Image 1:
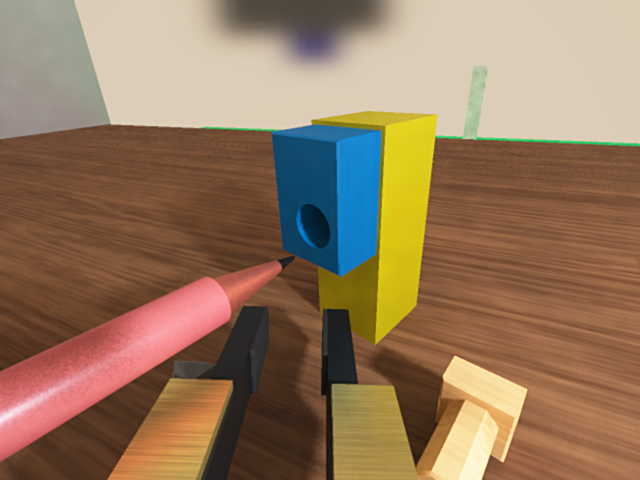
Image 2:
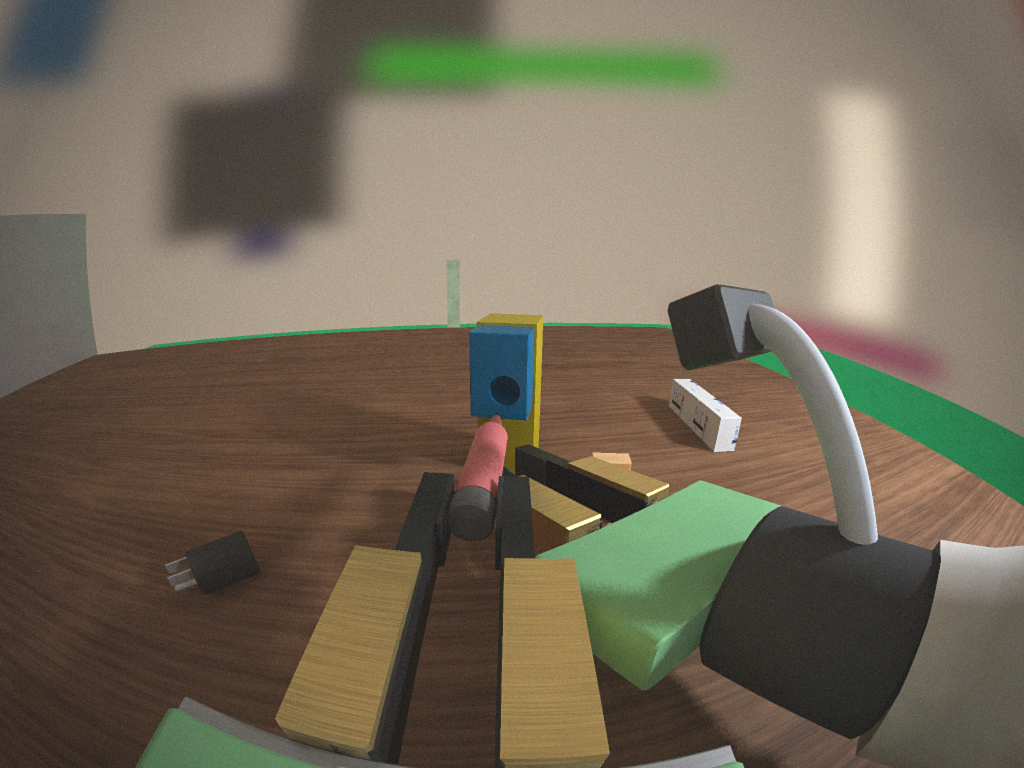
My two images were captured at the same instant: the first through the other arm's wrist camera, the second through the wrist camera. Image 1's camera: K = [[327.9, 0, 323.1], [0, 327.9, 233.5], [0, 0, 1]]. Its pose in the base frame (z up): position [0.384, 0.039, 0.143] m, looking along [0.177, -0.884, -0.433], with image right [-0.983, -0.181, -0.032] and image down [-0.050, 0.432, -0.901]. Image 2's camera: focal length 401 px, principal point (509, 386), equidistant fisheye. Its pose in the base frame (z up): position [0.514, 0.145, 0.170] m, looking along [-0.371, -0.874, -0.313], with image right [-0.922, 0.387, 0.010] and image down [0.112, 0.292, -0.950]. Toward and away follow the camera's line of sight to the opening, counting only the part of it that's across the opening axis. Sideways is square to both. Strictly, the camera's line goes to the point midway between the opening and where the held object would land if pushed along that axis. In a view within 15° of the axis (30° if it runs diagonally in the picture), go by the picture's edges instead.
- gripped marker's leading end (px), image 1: (293, 257)
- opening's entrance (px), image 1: (312, 226)
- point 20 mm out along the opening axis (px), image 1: (279, 242)
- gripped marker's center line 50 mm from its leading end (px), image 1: (198, 308)
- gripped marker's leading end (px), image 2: (497, 413)
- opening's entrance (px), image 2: (504, 391)
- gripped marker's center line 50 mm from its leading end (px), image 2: (490, 441)
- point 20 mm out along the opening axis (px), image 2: (498, 401)
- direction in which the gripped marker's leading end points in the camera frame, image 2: [0.05, -0.24, 0.97]
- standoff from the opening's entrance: 11 mm
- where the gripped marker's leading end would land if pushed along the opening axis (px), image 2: (500, 408)
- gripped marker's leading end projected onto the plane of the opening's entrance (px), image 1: (310, 249)

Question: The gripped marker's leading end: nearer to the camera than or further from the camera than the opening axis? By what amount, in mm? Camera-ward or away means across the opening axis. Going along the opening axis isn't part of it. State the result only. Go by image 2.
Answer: further, 12 mm

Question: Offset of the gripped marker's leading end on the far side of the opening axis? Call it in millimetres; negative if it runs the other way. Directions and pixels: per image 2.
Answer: 12

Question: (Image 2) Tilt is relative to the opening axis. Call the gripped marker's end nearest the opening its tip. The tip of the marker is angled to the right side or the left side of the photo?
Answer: It is angled to the left side.

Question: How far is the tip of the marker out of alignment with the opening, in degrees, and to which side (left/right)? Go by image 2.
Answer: 4 degrees, left

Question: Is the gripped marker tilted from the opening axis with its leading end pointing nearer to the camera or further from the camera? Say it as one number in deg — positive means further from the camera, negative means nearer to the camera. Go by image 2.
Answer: 7

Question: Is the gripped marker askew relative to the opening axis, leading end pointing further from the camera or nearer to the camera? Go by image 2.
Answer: further
